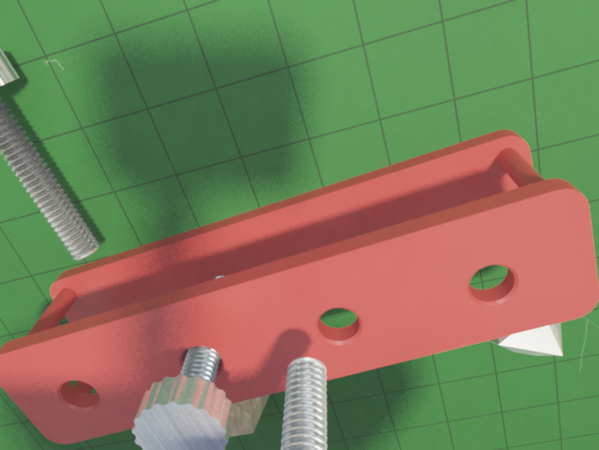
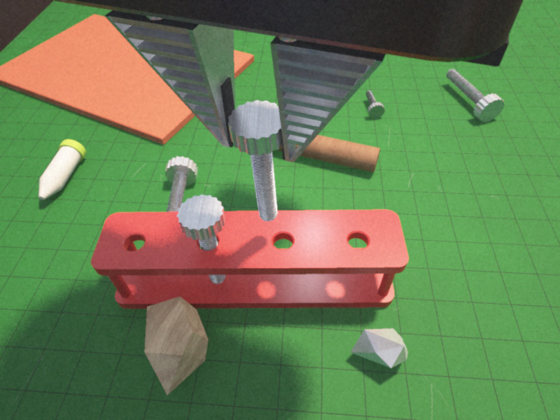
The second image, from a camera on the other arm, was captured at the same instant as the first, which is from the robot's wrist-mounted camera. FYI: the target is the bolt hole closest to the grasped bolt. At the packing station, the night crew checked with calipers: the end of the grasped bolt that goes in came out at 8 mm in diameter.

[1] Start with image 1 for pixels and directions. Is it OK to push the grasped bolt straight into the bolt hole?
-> No. Tilt the grasped bolt's back end 3° towards the camera, pivoting on its tip. Shift the grasped bolt 6.7 mm right and 0.9 mm away from the camera. Then push it straight in.
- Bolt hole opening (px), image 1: [338, 326]
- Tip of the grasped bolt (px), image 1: [306, 370]
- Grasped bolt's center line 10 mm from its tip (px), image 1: [305, 412]
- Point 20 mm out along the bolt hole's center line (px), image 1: [341, 394]
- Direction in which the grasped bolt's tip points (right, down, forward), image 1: [0.04, -0.53, 0.85]
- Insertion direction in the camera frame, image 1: [0.03, -0.48, 0.88]
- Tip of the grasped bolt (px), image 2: [268, 214]
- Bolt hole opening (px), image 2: [282, 240]
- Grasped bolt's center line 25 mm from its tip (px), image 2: [263, 175]
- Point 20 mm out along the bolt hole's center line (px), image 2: [282, 212]
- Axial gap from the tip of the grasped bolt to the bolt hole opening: 14.6 mm
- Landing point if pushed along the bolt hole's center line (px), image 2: [269, 235]
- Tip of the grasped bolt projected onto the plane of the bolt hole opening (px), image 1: [308, 323]
